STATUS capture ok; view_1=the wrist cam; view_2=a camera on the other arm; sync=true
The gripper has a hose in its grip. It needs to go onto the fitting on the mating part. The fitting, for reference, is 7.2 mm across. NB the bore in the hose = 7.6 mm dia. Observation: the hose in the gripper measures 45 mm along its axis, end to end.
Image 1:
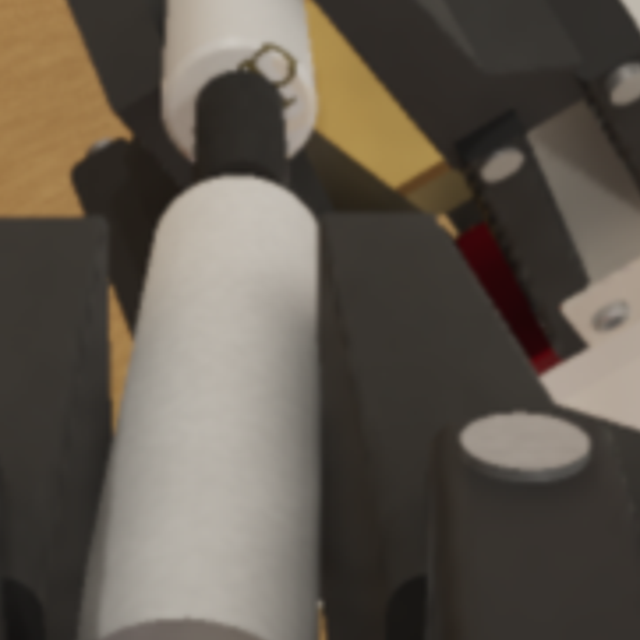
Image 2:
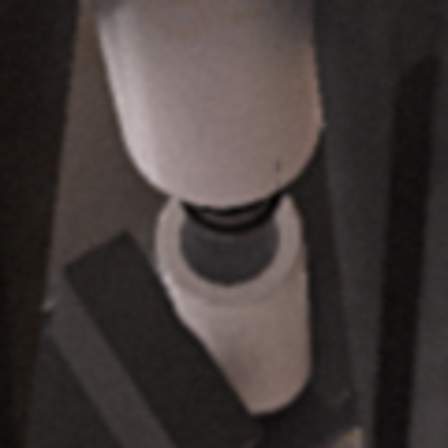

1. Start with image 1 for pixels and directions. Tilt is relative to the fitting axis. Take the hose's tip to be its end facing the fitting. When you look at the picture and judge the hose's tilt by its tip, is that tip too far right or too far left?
The tip is too far right.
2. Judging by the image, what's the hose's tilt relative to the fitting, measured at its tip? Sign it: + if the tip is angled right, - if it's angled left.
3°
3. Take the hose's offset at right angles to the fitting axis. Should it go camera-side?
No.
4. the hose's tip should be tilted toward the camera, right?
yes
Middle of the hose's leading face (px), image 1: (238,251)
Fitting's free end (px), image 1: (242,194)
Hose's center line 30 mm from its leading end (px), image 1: (210,518)
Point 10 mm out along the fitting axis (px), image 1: (244,268)
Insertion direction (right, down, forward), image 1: [0.00, -0.46, 0.89]
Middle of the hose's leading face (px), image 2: (229,238)
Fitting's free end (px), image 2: (233,205)
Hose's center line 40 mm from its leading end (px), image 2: (252,348)
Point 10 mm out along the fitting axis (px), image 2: (240,257)
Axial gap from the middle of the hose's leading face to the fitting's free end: 11.6 mm
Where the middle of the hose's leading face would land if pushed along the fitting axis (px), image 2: (220,176)
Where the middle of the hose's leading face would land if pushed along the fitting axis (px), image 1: (236,166)
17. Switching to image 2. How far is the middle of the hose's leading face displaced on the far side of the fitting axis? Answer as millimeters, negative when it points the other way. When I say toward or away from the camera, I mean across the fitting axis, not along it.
+2.3
